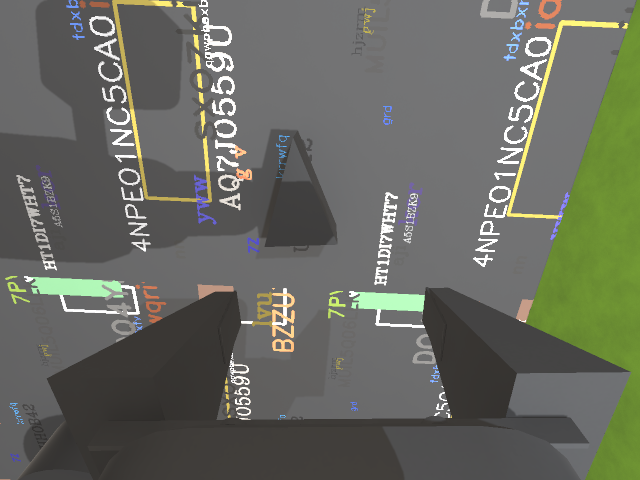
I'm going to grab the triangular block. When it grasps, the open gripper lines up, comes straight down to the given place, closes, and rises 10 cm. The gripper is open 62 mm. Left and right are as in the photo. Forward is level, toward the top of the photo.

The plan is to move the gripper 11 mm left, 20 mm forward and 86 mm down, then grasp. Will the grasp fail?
No.

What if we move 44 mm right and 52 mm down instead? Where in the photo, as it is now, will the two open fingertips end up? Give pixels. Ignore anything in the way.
(355, 244) and (487, 241)

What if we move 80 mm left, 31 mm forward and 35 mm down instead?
(53, 189) and (207, 185)

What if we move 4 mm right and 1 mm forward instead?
(249, 305) and (434, 302)

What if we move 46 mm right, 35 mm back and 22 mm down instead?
(364, 346) and (508, 344)

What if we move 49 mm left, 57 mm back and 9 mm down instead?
(142, 405) and (285, 403)

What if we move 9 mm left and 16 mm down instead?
(225, 282) and (388, 279)

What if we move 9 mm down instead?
(245, 292) and (416, 289)
